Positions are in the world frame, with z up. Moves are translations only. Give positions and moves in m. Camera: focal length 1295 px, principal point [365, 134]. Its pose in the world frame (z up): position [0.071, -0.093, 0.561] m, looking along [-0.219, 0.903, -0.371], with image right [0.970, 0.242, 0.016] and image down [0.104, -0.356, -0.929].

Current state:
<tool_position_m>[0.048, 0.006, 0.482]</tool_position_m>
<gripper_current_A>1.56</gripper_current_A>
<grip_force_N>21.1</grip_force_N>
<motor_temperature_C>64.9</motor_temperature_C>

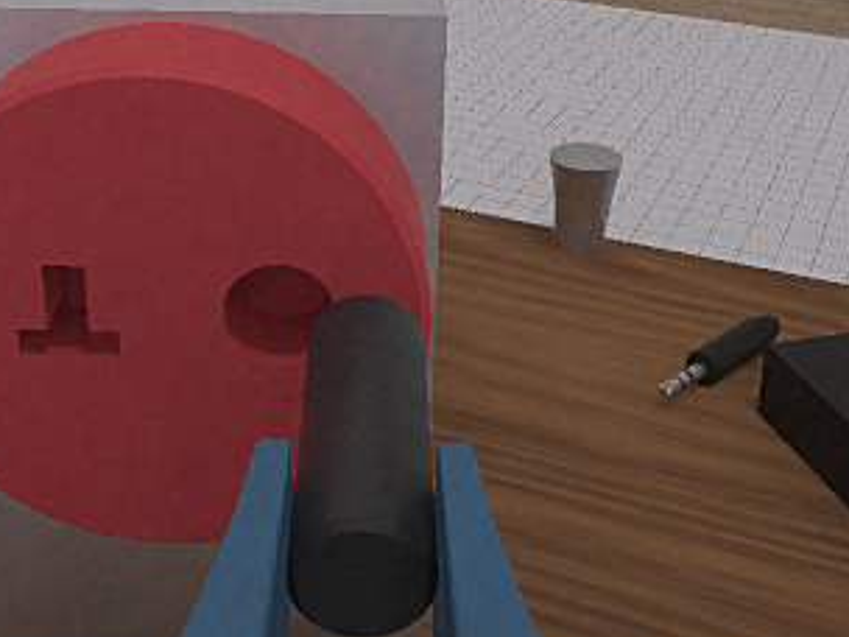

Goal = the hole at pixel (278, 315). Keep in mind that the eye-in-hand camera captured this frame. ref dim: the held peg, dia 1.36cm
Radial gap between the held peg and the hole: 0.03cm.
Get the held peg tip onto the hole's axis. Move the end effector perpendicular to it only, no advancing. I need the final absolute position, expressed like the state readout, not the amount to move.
[0.037, 0.003, 0.480]

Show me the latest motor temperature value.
64.9 C
